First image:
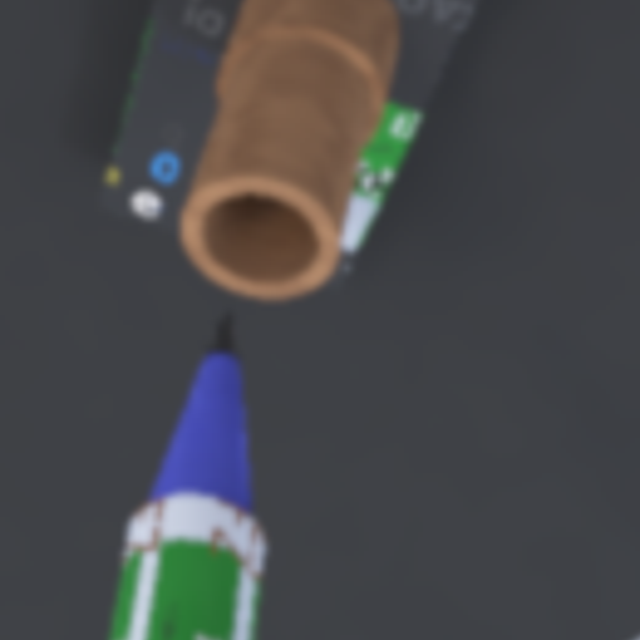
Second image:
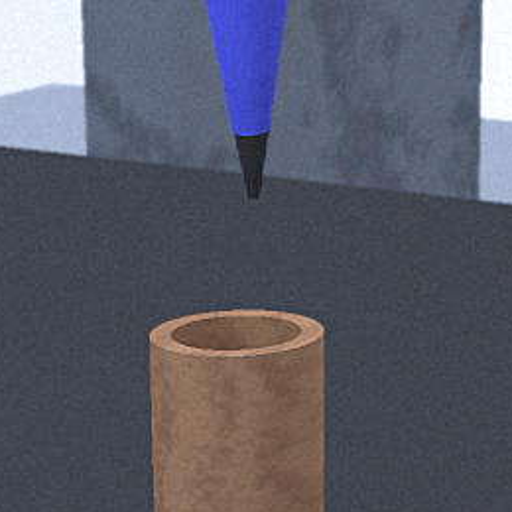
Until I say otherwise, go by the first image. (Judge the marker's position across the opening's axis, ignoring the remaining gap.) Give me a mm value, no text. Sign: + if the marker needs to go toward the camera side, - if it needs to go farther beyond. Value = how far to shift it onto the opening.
-2.4
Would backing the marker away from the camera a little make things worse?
No
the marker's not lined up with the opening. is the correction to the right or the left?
to the right
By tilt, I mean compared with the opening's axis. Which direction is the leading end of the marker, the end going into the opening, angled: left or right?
left
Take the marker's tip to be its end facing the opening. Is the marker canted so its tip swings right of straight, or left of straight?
Left
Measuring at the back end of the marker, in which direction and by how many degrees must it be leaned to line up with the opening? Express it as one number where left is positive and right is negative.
+6°
